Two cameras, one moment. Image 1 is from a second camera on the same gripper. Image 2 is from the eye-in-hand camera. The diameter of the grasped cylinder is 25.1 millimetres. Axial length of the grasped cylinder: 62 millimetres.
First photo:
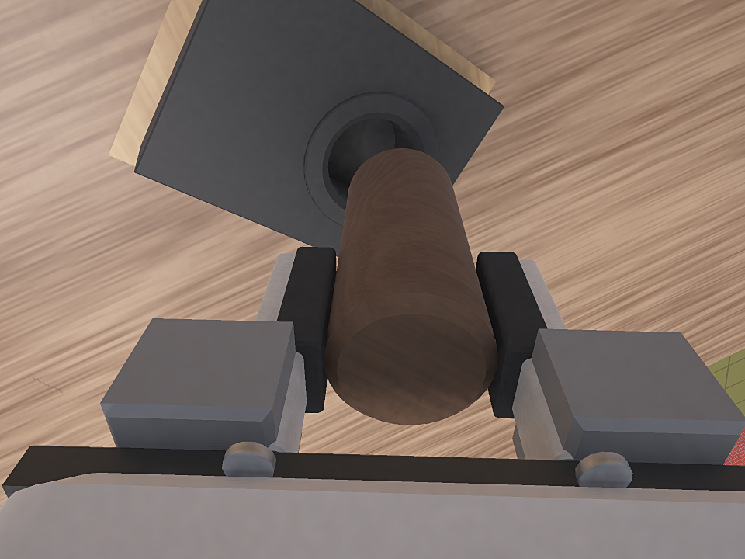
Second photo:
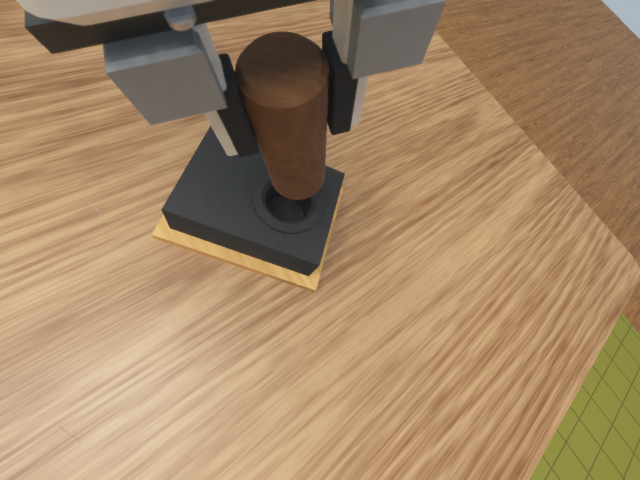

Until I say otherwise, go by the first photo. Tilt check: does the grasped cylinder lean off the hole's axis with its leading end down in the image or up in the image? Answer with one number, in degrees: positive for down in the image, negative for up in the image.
-1
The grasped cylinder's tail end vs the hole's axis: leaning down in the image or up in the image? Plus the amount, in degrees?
Down, 1 degree
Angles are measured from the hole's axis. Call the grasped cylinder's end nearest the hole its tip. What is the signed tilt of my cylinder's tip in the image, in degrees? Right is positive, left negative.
18°
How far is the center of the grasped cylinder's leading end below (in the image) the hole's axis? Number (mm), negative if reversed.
0.0
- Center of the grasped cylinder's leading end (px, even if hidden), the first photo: (400, 196)
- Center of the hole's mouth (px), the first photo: (374, 166)
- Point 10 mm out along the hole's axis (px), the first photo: (386, 179)
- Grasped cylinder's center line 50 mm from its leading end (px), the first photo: (408, 323)
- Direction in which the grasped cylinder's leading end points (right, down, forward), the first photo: [0.02, -0.54, 0.84]
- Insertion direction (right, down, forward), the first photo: [-0.28, -0.51, 0.81]
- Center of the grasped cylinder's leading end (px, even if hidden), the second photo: (298, 176)
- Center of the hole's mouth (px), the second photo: (289, 198)
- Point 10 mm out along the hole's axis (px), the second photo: (293, 189)
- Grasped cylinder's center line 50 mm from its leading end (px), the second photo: (286, 96)
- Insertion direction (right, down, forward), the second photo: [-0.29, 0.35, 0.89]
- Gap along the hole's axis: 21.5 mm
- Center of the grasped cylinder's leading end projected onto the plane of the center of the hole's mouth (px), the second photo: (289, 198)
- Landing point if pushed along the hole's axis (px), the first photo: (374, 166)
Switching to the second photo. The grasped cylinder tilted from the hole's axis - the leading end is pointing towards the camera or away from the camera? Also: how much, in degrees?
Away, 11 degrees
